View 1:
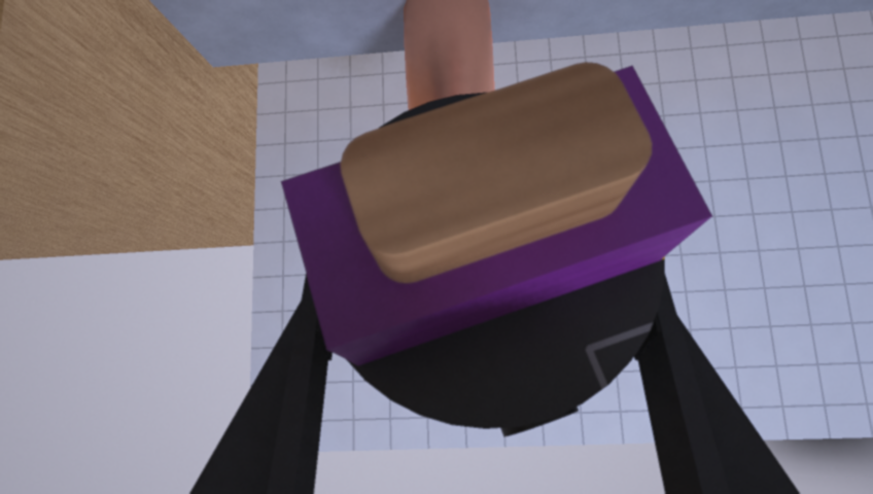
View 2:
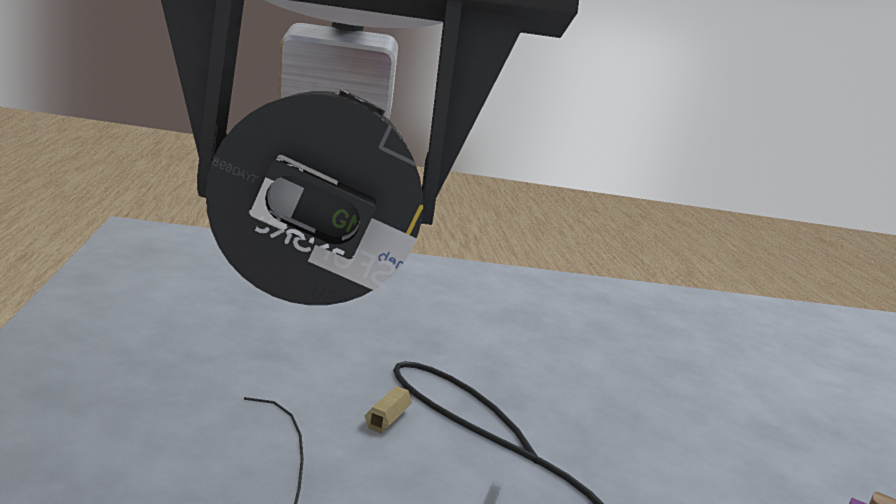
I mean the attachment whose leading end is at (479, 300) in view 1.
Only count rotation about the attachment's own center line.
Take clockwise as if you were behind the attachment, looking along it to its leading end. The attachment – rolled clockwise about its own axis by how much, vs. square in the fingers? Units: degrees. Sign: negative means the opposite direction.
-19
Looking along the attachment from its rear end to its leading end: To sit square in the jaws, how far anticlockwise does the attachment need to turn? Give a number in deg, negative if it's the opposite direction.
-19
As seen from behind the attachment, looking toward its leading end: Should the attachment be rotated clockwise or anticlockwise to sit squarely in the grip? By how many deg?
19° clockwise
